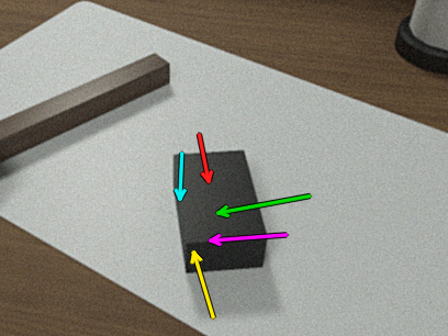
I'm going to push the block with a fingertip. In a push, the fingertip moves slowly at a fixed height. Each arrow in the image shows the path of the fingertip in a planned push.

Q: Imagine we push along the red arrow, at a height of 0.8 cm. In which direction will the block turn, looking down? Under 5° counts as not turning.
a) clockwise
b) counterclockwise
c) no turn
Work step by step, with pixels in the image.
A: The push goes from (199, 134) to (208, 181).
In the image, it goes mostly down.
The center of mass is at (216, 208). Projected to the push's height, it's at (215, 216).
The push's line passes through the center of mass.
Pushing down, through the center of mass, slides it with almost no turn.
Answer: c
